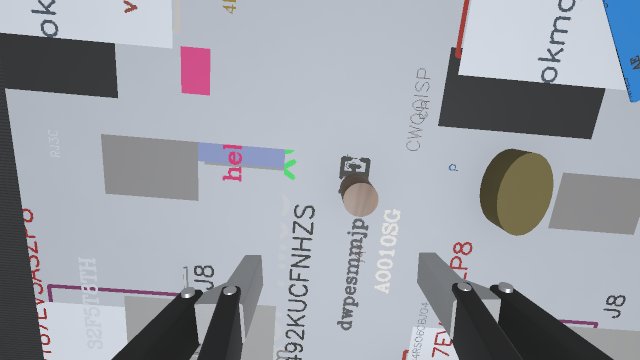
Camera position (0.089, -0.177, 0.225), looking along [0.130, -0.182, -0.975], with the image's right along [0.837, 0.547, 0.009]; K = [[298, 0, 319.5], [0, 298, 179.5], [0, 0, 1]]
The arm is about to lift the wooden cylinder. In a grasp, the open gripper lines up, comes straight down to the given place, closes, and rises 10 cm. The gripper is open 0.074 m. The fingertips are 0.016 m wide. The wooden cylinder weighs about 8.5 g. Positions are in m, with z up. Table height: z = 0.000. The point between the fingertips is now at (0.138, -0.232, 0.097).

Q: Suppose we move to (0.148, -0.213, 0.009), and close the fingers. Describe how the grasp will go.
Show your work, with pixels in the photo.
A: Open fingertips: (307, 196) and (405, 195)
Their height above the table: 0.009 m
Way in: clear.
The fingers overlap it by 0.022 m from their tips.
Width at the pads: 0.023 m
Once gripped, the pads press on it head-on.
Weight: about 8.5 g
Center of mass: (357, 194), 0.004 m horizontally from the middle of where it's gripped
The pads can hold that.
Answer: It's held firmly, and lifts cleanly.
